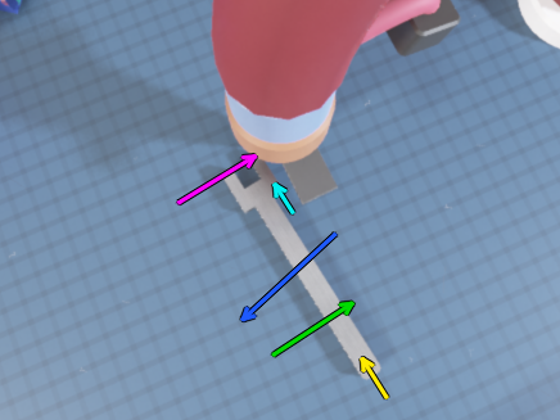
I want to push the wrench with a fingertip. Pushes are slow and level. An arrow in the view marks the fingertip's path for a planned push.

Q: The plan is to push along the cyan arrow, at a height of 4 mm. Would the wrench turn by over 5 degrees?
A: No.
